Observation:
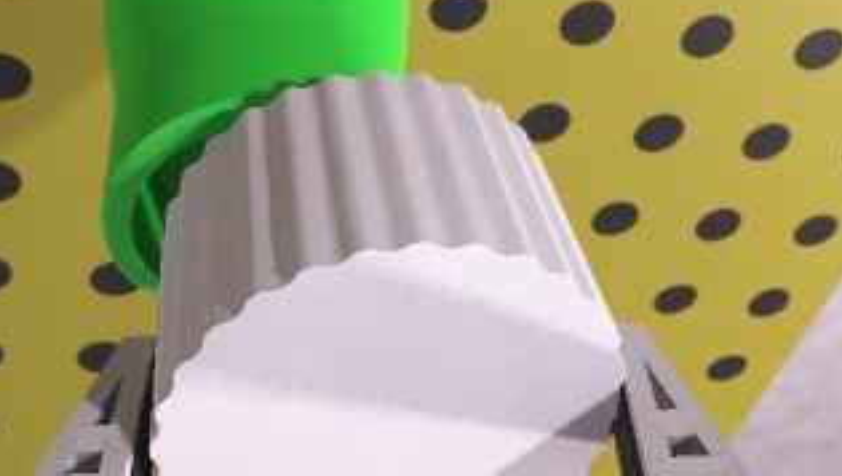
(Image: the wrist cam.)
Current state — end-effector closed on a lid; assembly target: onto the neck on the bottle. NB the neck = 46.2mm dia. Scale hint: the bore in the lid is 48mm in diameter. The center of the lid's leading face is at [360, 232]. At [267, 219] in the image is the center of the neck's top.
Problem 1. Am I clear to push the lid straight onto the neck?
No. Swing the lid's tail end 7° to the far side, pivoting on its leading end. Move the lid 0.013 m left and 0.002 m to the far side. Then slide it straight on.
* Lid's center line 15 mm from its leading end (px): [377, 320]
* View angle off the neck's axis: 50°
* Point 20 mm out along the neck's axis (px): [272, 348]
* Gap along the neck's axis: 0.006 m
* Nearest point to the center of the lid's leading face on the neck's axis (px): [268, 253]
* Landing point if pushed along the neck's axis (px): [356, 199]
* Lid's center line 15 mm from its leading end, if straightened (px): [374, 330]
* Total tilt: 7°
